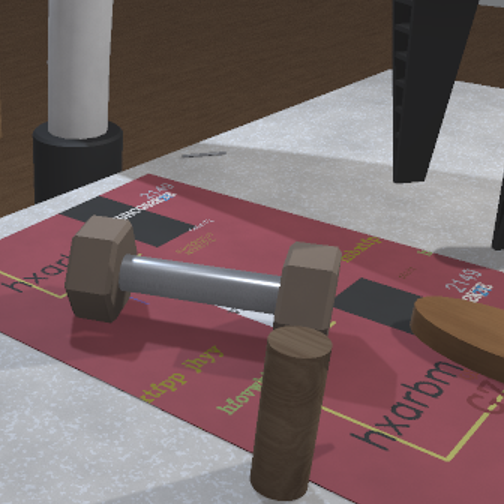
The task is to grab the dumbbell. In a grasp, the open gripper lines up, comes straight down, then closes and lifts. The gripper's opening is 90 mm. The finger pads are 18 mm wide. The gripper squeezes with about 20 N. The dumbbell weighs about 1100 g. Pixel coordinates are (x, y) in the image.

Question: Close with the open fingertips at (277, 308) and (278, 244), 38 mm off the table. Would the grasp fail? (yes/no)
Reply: yes
